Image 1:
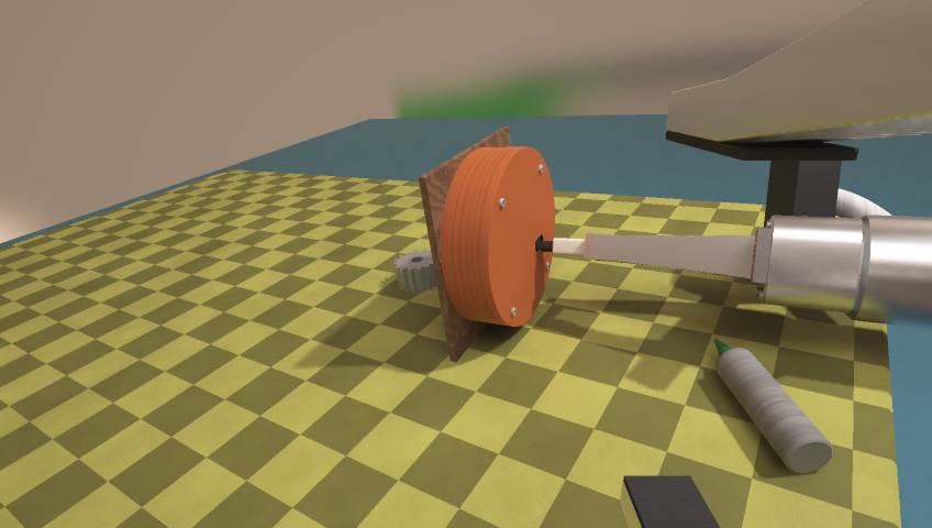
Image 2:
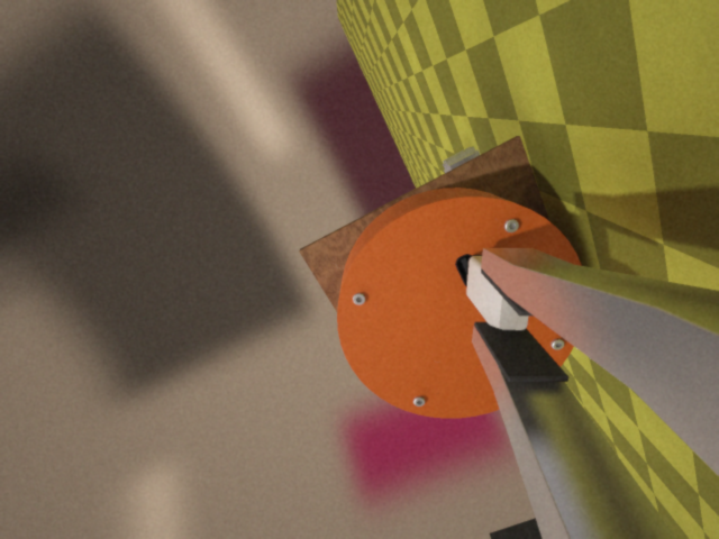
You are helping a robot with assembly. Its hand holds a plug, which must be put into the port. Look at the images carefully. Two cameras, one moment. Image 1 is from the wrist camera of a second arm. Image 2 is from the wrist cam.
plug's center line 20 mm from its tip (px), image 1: [576, 247]
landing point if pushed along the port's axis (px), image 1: [539, 245]

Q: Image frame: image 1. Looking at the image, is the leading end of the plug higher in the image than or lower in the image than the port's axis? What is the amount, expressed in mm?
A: lower, 2 mm

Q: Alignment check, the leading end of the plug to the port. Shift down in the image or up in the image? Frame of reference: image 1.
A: up
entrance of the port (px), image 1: [539, 242]
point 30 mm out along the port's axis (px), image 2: [498, 306]

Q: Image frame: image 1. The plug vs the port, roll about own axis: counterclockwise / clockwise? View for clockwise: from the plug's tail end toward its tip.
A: clockwise
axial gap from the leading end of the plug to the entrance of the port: 2 mm
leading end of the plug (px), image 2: [475, 270]
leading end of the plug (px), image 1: [542, 246]

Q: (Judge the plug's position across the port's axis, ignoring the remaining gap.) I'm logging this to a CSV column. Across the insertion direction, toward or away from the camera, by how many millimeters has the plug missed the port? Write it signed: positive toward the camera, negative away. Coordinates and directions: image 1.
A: -1

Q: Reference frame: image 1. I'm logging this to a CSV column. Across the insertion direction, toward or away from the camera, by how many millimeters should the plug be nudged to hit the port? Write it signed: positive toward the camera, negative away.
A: 1
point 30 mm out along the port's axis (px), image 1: [588, 246]
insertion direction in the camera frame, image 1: [-0.88, -0.10, 0.46]
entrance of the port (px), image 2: [468, 271]

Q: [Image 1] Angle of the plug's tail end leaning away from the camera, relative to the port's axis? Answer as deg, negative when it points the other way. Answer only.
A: 5

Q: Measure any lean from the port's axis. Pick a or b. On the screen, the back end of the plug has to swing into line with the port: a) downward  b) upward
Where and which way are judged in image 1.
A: a

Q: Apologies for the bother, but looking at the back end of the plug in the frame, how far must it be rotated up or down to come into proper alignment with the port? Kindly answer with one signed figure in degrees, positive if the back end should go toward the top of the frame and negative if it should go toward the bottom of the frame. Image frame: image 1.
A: -2°
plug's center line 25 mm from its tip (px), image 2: [498, 293]
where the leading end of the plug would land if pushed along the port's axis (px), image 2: [473, 268]
